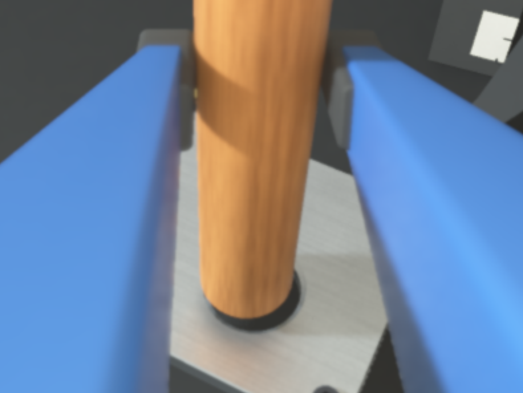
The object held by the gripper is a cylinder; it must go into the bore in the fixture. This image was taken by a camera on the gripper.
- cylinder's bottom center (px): (246,275)
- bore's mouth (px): (254,285)
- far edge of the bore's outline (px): (256,244)
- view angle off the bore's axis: 29°
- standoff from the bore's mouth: 7.7 mm
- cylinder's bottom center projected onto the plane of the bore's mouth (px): (245,292)
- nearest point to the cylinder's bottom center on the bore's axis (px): (255,268)

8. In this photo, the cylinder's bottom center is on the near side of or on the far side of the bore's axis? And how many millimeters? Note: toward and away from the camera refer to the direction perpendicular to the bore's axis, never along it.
1.9 mm to the near side

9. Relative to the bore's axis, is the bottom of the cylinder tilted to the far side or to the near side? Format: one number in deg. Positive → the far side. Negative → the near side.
0

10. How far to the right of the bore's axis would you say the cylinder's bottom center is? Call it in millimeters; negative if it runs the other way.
-2.0

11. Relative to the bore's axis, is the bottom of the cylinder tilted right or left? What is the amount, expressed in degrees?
0°
